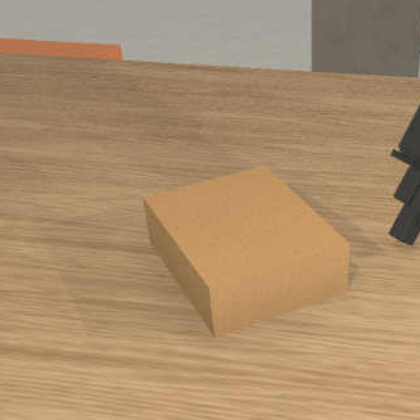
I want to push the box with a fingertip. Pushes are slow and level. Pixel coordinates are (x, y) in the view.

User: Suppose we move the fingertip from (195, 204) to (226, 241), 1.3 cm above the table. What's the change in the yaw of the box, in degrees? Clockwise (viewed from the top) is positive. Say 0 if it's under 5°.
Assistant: 0
